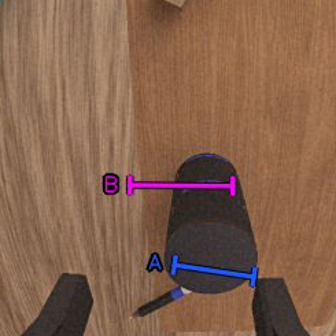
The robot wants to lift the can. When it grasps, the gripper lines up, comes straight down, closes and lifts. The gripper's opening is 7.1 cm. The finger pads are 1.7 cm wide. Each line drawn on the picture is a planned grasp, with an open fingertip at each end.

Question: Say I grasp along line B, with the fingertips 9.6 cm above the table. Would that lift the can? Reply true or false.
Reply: false
